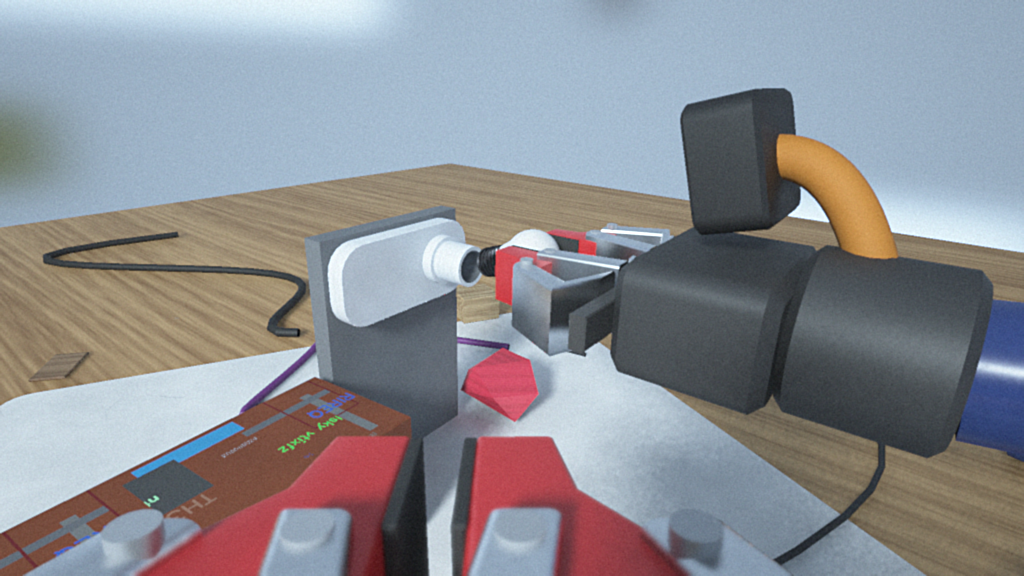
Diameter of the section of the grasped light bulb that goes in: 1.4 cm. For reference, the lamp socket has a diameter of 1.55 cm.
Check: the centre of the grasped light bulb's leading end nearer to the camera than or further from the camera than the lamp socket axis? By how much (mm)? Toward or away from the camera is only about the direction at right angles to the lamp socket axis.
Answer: 1.0 mm nearer
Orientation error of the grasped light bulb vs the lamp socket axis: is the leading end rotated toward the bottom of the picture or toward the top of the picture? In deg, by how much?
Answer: 14 degrees down
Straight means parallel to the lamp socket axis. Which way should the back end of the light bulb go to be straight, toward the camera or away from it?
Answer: Away from the camera, by 14°.
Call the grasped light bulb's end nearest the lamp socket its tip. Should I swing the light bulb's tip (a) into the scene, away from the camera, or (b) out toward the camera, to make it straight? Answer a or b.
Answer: b
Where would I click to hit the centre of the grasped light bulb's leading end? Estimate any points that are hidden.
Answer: (487, 262)
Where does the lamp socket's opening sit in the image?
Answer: (471, 266)
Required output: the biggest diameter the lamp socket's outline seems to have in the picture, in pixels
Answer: 33
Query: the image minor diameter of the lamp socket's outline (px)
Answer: 20
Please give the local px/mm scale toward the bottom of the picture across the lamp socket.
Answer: 2.2
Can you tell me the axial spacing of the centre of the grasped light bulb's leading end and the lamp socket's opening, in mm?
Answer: 8.9
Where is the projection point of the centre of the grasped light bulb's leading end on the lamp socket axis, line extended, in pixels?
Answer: (486, 270)
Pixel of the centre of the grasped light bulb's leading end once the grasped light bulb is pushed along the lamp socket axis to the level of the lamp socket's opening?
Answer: (472, 258)
